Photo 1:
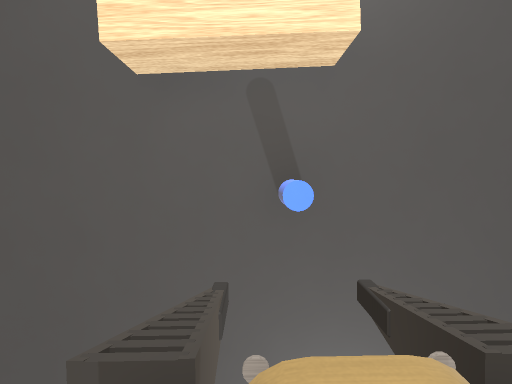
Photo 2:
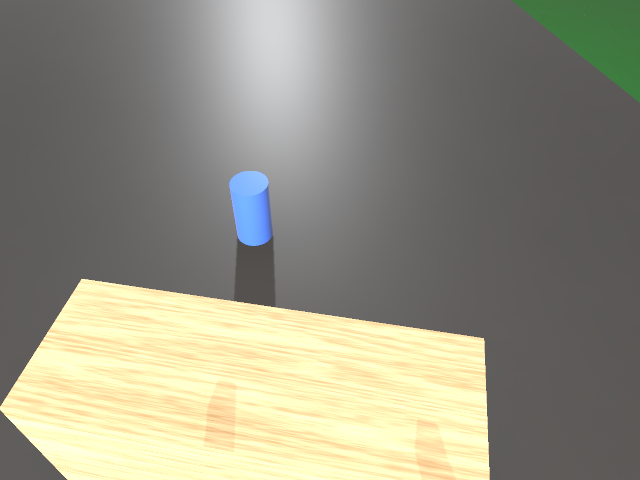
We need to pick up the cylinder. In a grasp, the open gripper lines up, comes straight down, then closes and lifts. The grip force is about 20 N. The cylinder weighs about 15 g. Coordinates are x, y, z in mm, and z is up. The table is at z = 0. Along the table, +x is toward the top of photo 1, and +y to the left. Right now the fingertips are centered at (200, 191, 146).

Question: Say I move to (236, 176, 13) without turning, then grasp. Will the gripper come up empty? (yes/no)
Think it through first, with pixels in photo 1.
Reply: Open fingertips: (258, 193) and (326, 192)
Their height above the table: 13 mm
Way in: clear.
The fingers overlap it by 29 mm from their tips.
Width at the pads: 22 mm
Once gripped, the pads press on it head-on.
Weight: about 15 g
Center of mass: (294, 194), 0 mm horizontally from the middle of where it's gripped
The pads can hold that.
Answer: no

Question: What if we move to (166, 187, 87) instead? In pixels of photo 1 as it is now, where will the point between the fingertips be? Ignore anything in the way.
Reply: (287, 313)
